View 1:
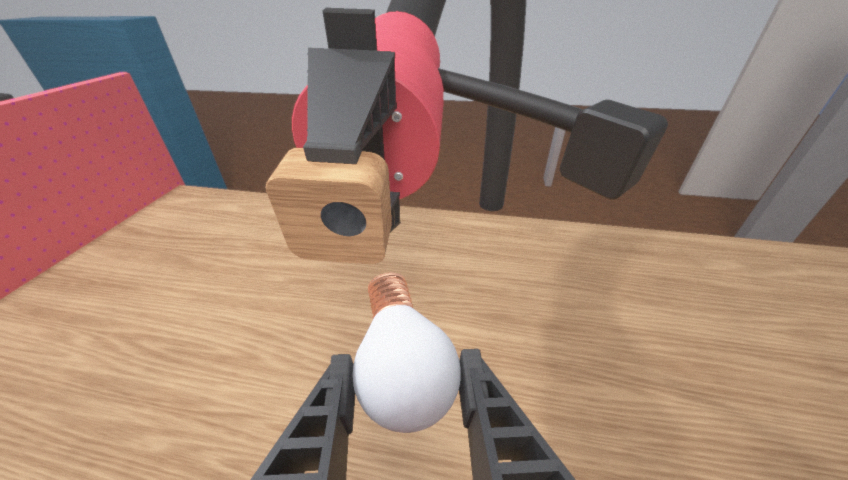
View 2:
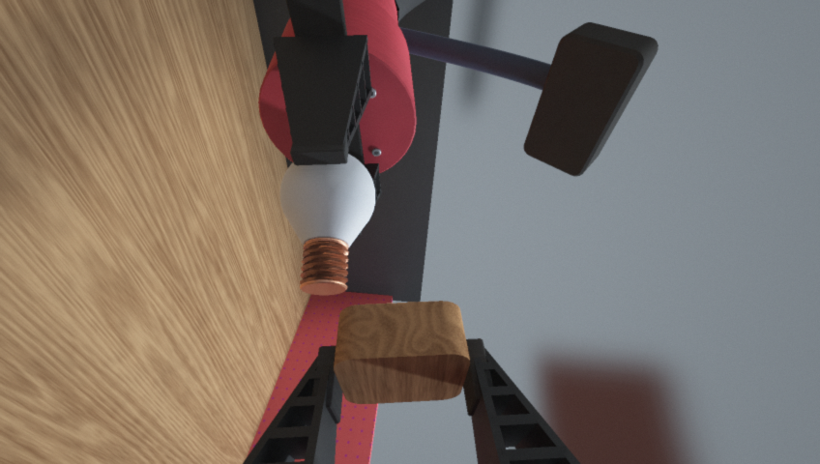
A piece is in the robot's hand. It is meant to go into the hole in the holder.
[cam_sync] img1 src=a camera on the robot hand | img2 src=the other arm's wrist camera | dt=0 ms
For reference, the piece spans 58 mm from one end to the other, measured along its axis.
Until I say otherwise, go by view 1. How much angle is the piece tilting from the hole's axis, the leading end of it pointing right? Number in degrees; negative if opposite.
-18.7
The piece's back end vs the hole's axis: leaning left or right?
Right
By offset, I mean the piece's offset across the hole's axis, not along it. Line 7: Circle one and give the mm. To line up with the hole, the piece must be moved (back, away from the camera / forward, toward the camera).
Forward, toward the camera, 25.3 mm
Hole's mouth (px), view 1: [343, 219]
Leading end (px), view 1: [386, 284]
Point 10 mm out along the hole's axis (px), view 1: [336, 238]
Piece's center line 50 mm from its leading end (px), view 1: [414, 403]
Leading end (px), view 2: [323, 289]
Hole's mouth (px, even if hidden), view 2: [410, 323]
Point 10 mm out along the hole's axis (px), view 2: [409, 300]
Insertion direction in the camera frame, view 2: [0.05, 0.70, -0.71]
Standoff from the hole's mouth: 5.9 mm
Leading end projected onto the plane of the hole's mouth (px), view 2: [321, 303]
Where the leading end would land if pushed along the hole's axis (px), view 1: [388, 273]
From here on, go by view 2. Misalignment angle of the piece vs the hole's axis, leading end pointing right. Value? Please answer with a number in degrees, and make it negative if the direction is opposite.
2.3
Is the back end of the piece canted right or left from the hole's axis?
Left
